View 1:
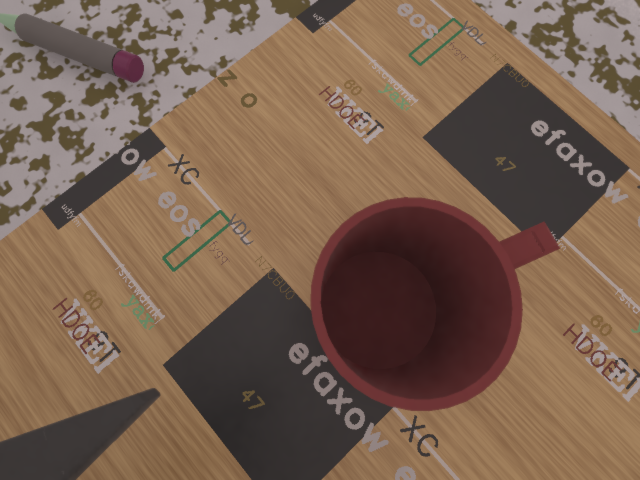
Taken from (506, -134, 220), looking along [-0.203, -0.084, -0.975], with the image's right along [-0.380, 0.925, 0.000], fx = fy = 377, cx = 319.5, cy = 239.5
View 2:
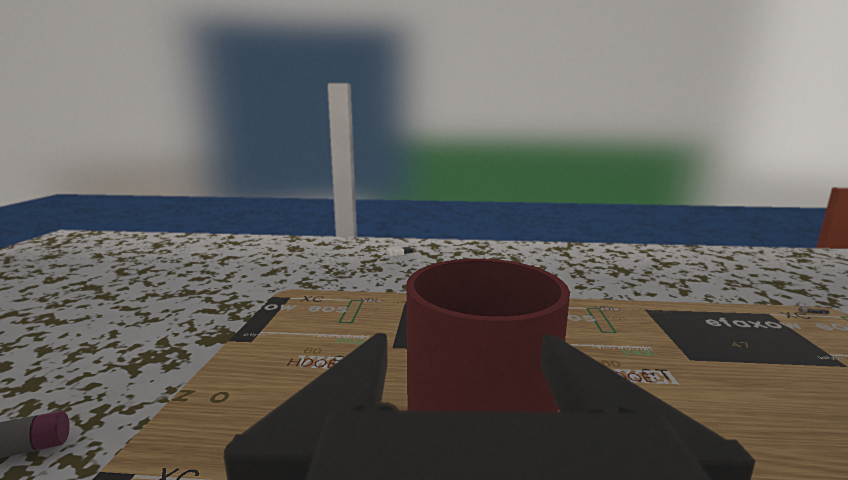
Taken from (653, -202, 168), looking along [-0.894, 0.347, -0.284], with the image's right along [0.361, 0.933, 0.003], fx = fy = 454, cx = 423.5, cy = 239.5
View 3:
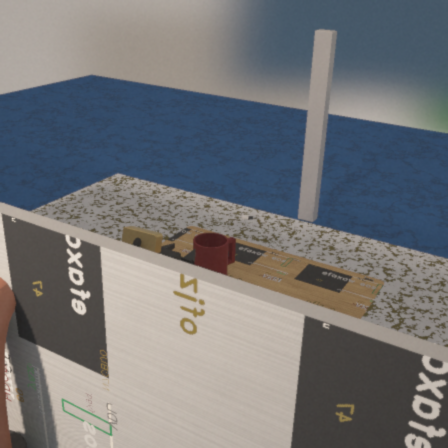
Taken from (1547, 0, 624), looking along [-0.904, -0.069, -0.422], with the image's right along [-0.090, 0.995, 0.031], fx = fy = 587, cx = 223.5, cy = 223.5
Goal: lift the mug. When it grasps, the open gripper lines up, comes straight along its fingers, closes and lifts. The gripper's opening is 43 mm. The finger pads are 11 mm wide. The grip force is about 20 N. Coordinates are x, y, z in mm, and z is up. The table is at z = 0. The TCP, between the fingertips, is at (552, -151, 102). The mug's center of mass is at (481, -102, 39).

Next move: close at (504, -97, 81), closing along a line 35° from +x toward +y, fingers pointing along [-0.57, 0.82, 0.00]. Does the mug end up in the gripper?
No
